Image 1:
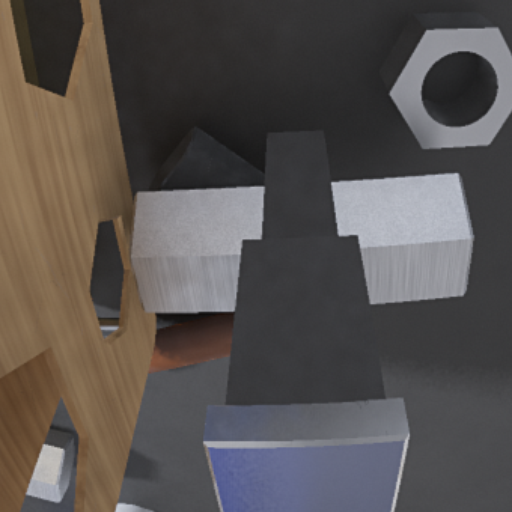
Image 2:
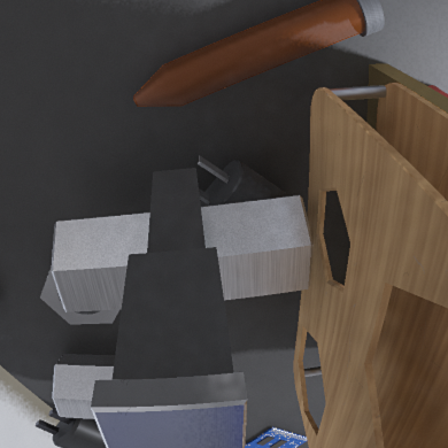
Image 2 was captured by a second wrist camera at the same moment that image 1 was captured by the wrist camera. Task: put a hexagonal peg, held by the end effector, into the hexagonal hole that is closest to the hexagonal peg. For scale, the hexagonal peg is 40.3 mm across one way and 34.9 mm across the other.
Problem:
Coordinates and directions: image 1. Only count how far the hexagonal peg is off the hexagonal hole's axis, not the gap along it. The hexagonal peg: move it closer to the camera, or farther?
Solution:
Closer
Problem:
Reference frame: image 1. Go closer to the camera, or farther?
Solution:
Closer.
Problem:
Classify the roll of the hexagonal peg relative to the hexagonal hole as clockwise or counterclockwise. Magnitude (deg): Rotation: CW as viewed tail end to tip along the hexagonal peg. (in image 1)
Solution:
0.5° counterclockwise
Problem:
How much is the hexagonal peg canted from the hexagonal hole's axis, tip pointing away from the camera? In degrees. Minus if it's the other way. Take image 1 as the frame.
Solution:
+0.8
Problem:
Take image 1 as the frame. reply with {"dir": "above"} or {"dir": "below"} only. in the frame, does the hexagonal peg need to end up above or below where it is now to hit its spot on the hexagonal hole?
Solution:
{"dir": "below"}
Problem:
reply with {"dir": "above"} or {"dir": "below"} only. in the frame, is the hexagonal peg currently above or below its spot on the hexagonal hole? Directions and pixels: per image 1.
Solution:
{"dir": "above"}
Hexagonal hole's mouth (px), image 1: (113, 278)
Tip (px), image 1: (146, 249)
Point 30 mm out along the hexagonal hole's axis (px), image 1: (212, 278)
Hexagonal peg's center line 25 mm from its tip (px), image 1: (228, 246)
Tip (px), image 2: (301, 240)
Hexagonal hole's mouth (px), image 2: (331, 238)
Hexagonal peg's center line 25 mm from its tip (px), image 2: (238, 248)
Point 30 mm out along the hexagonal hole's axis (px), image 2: (252, 247)
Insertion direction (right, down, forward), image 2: [0.99, -0.10, -0.09]
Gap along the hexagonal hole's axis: 9 mm
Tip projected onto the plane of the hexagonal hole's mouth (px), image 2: (324, 237)
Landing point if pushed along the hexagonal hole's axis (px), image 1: (116, 249)
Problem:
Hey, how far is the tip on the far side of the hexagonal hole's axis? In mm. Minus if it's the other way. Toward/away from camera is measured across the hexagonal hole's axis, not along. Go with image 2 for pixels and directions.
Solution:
+10
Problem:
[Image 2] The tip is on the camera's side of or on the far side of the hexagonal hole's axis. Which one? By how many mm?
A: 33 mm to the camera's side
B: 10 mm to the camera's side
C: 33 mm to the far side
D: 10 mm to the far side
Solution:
D
